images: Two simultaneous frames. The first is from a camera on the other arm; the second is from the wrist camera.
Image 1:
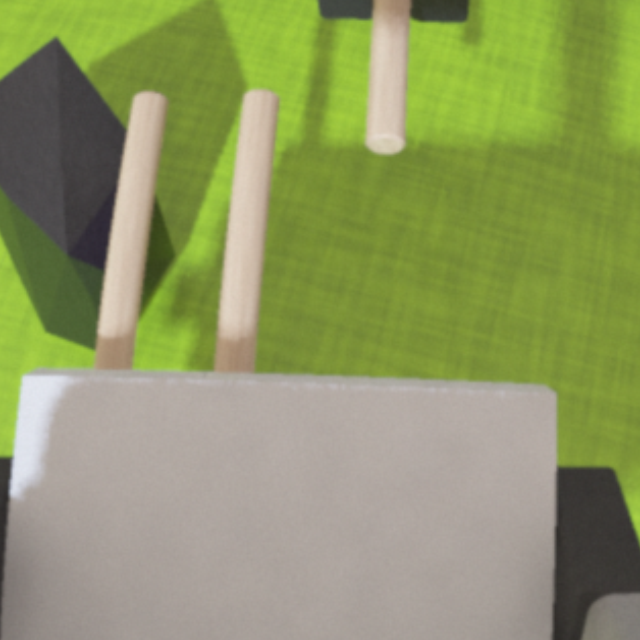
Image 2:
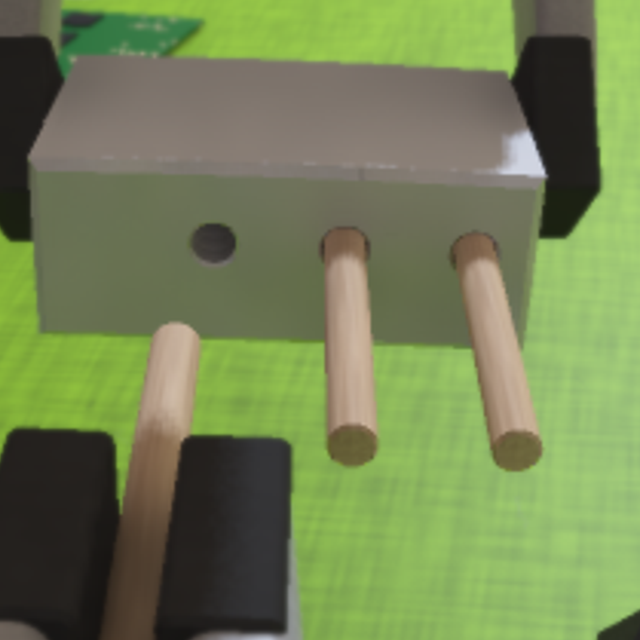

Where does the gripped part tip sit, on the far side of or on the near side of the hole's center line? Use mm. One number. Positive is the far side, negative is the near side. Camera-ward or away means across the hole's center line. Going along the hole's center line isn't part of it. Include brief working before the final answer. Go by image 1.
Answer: Image 1: tip at (385, 146), hole at (360, 395)
Image 2: tip at (176, 342), hole at (213, 244)
Let g be the gap along the axis, d the offset away from image 1's camera, and s the offset to the right in image 1
s ≈ 1.4 mm
In image 1 it looks 30.2 mm out along the axis: 0.97 g - 0.22 d = 30.2
In image 2 it looks 9.5 mm out along the axis: 0.45 g + 0.88 d + 0.15 s = 9.5
Solving: g = 30.0 mm, d = -4.8 mm
Final answer: -4.8
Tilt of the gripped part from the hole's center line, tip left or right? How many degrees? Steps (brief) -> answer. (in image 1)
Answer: Tip at (385, 146)
20 mm back along its center line: (391, 14)
If it were straight, that would be at (392, 14)
The difference has a component of 1.3 px left
At about 7.77 px/mm, that's 1.3 / 7.77 = 0.2 mm
Its back end leans asin(0.2 / 20) = 1° that way, so its tip points right
Final answer: Right, 1°
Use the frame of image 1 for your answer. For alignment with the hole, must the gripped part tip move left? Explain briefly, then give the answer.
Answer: Tip at (385, 146), hole at (360, 395)
Gap along the axis ≈ 29.9 mm
Pushed straight in, it lands at (372, 386)
Its miss has a component of 12.1 px right
Scale that way ≈ 8.89 px/mm
Offset = 12.1 / 8.89 = 1.4 mm
Final answer: Yes
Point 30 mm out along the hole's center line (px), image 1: (373, 162)
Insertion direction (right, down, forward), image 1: [-0.04, 0.99, -0.16]
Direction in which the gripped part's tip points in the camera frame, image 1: [-0.03, 0.99, -0.16]
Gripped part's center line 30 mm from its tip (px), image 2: (146, 544)
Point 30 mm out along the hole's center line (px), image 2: (193, 385)
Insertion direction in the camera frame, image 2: [-0.01, -0.55, 0.83]
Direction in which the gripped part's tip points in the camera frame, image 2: [-0.02, -0.55, 0.83]
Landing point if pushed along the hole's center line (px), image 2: (199, 208)
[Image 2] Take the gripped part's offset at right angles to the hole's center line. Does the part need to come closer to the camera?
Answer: No.
